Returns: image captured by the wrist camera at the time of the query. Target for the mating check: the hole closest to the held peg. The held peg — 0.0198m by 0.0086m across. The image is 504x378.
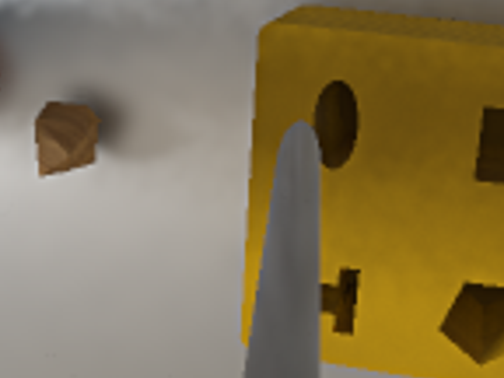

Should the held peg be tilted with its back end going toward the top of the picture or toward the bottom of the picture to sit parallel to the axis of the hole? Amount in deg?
1° up

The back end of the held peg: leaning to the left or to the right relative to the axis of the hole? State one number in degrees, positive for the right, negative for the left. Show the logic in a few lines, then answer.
Leading end at (298, 168)
50 mm back along its center line: (288, 287)
If it were straight, that would be at (216, 275)
The difference has a component of 71.2 px to the right
At about 6.96 px/mm, that's 71.2 / 6.96 = 10.2 mm
Its back end leans asin(10.2 / 50) = 12° that way, so its leading end points to the left
=> 12

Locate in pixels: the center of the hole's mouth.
(335, 125)

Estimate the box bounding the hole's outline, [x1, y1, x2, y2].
[312, 80, 358, 169]

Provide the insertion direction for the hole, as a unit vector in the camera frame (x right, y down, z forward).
[0.25, -0.20, 0.95]

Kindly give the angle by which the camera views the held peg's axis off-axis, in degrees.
19

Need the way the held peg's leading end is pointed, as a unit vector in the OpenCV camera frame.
[0.05, -0.22, 0.97]

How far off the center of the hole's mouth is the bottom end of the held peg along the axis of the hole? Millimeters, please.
Hard to tell at this size: about 22 to 43 mm. A closer look would help.

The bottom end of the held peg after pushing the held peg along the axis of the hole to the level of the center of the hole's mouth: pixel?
(336, 118)

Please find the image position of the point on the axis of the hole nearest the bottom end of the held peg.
(297, 177)

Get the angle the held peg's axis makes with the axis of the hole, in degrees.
12

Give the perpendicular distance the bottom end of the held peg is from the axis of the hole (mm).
1.7
